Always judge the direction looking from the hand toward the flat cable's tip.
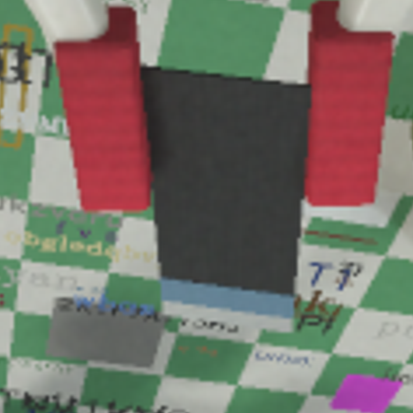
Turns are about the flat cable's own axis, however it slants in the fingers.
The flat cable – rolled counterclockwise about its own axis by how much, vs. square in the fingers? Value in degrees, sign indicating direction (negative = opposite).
-11
